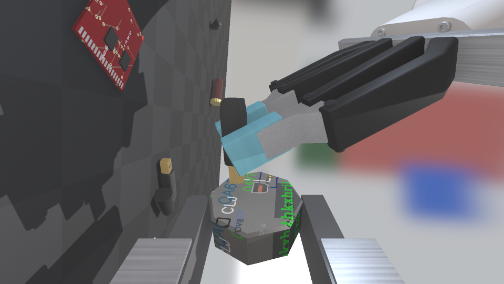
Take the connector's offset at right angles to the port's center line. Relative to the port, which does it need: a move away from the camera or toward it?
toward
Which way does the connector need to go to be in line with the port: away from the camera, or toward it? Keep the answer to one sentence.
It needs to go toward the camera.
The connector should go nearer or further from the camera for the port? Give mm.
Nearer, 2.5 mm.
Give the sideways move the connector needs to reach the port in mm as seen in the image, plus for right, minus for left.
+12.4 mm
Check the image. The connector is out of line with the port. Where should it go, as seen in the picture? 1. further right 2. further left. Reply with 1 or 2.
1
